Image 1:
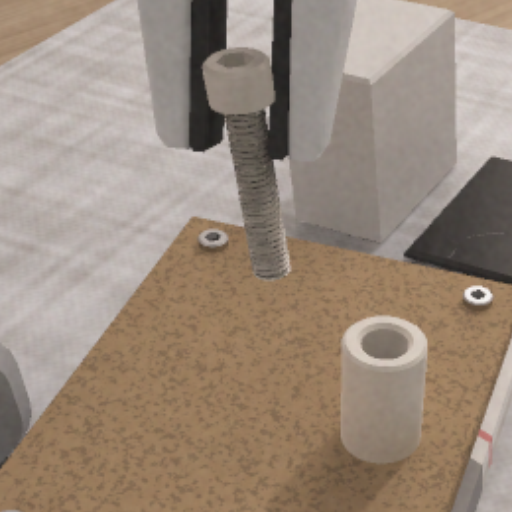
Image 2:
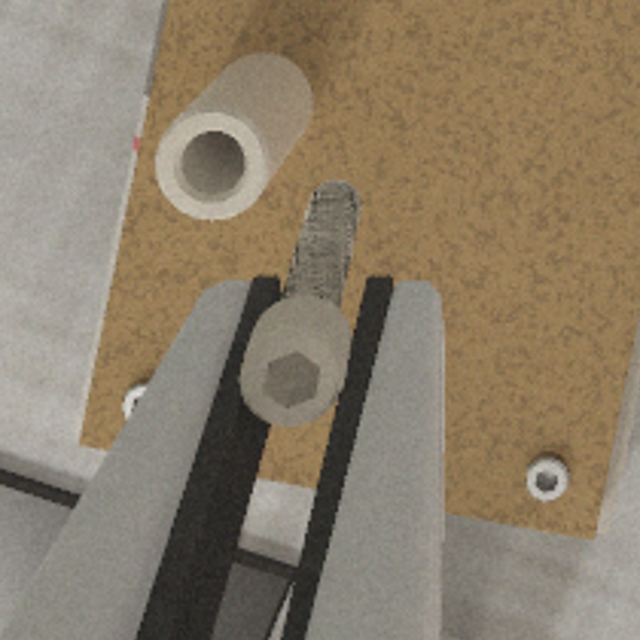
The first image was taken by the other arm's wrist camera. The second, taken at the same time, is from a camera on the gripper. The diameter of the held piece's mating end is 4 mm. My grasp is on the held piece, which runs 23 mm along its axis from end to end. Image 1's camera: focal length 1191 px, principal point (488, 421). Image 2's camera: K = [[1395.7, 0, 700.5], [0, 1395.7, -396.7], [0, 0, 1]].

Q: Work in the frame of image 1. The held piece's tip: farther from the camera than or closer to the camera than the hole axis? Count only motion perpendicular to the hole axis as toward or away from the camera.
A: Farther
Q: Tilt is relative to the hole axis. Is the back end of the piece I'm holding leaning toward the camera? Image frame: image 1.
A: No.
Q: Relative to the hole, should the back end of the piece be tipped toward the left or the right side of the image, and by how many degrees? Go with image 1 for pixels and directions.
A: Toward the right side, 7 degrees
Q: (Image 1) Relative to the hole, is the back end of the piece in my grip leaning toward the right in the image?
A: No
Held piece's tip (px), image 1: (272, 271)
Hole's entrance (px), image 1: (385, 340)
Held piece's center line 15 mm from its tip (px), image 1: (249, 139)
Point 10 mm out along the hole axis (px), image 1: (388, 266)
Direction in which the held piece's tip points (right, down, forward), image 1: [0.03, 0.76, 0.66]
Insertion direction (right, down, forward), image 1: [-0.09, 0.72, 0.69]
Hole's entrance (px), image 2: (211, 165)
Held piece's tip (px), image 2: (335, 203)
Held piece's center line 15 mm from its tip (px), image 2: (309, 308)
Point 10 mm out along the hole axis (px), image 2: (167, 217)
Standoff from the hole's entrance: 8.1 mm
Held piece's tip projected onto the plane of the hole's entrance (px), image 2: (358, 161)
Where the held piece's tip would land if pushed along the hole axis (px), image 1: (274, 331)
